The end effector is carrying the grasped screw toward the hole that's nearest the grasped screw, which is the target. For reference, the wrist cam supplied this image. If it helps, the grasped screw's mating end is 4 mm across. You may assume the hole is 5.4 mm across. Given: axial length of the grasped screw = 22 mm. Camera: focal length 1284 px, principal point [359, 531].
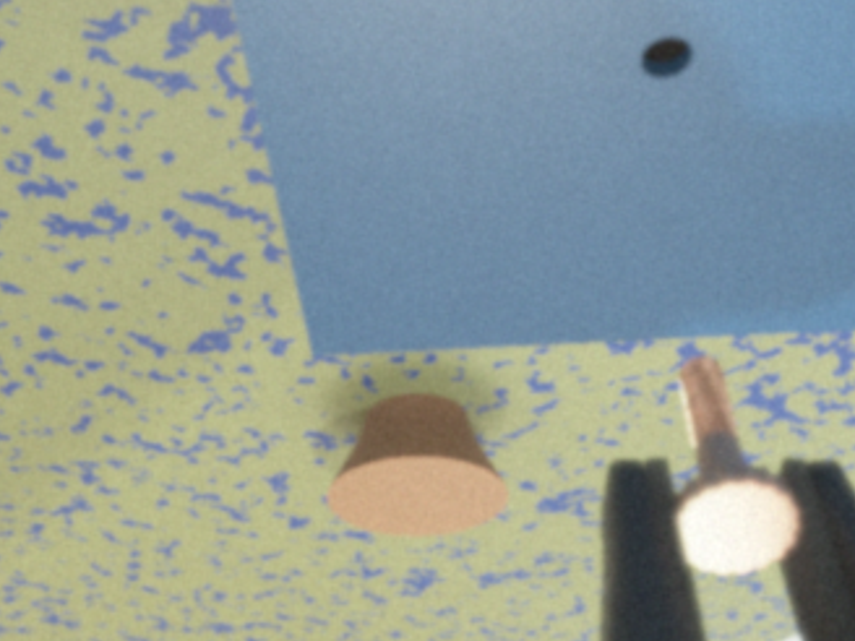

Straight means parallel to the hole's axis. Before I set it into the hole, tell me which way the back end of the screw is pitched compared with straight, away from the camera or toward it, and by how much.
Toward the camera by 20°

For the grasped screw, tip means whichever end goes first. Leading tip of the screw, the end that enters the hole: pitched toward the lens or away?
Away

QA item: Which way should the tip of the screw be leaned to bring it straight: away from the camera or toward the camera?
The tip should be leaned 20° toward the camera.

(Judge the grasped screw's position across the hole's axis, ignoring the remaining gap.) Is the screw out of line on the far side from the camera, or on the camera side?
On the far side from the camera, 1 mm.

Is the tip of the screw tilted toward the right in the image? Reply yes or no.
no

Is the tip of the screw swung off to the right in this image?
No.

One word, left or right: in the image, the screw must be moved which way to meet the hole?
right
